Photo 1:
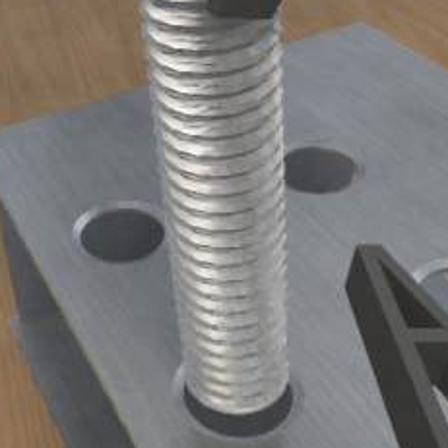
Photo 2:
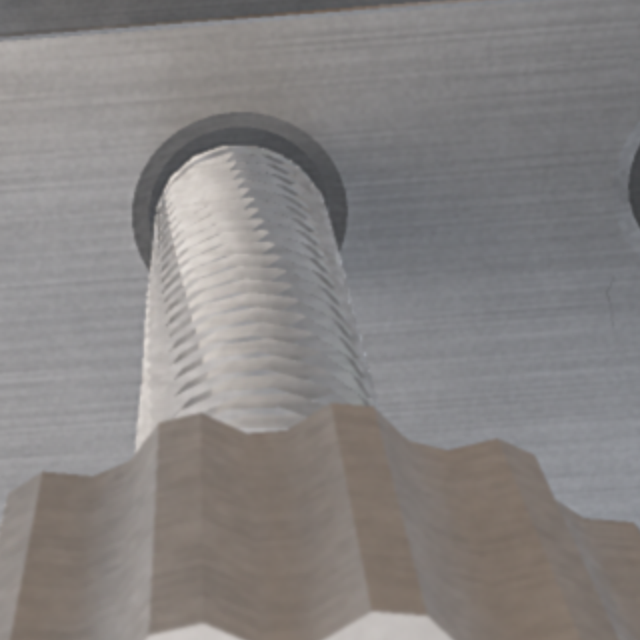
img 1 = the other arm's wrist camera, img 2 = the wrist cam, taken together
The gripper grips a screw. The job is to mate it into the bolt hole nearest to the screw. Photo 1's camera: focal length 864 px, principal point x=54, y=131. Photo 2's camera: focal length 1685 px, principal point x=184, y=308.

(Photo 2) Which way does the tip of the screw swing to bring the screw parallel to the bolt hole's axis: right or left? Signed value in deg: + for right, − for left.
0
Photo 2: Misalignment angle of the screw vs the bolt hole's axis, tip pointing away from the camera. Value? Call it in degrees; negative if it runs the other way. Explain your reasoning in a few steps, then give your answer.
If it were straight, the screw would be seen about 20° from end-on
It's seen about 17° from end-on
Its rear end leans 20 - 17 = 3° closer to the camera, so its tip points farther from the camera
Answer: 3
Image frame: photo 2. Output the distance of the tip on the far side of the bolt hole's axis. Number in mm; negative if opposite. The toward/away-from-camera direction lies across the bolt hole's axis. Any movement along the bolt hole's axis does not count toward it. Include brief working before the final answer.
Photo 2: tip at x=240, y=227, bolt hole at x=239, y=216
Photo 1: tip at x=235, y=374, bolt hole at x=237, y=389
Let g be the gap along the axis, d the offset away from photo 2's camera, and s the offset to the right in photo 2
s ≈ 0.0 mm
In photo 2 it looks 1.2 mm out along the axis: 0.33 g + 0.94 d = 1.2
In photo 1 it looks 2.7 mm out along the axis: 0.65 g + 0.39 d + 0.65 s = 2.7
Solving: g = 4.3 mm, d = -0.2 mm
Answer: -0.2
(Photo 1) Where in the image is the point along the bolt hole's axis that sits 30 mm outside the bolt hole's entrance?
x=234, y=272
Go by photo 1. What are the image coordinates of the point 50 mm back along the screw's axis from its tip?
x=220, y=163
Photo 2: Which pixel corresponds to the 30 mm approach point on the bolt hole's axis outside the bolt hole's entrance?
x=249, y=316
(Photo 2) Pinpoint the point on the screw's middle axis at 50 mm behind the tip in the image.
x=256, y=402
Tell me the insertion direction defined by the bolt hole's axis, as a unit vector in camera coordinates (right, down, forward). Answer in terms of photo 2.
[0.00, -0.38, 0.93]
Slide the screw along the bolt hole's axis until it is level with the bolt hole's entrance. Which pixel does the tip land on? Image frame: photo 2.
x=239, y=215
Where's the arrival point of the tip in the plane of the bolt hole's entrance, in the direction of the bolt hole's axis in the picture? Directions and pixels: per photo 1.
x=236, y=389
